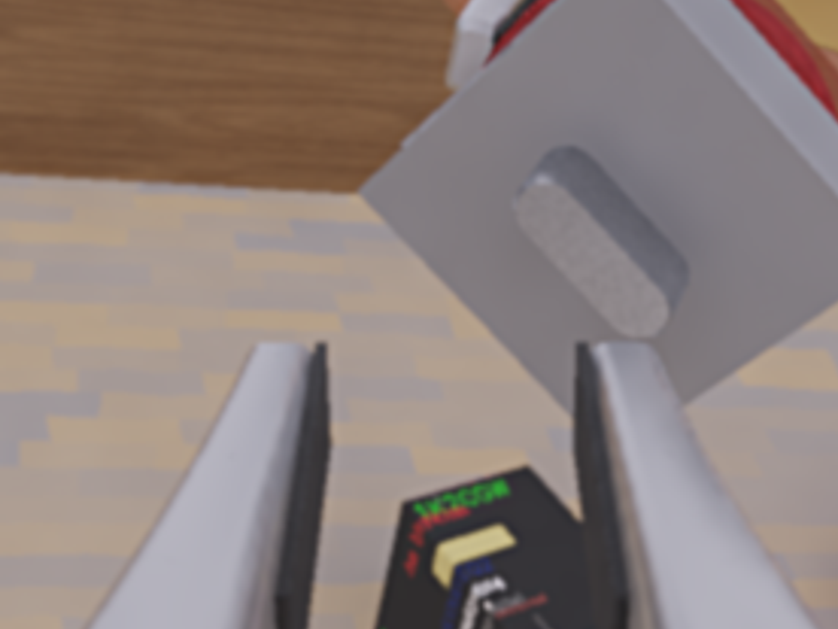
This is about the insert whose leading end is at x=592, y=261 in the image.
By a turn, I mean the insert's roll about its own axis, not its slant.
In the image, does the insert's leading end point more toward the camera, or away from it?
Toward
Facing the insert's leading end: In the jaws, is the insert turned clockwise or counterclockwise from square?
Clockwise
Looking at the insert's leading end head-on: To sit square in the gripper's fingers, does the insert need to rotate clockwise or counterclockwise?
Counterclockwise
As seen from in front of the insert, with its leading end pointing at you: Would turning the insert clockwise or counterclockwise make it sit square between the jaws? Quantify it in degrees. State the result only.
Counterclockwise, 32°
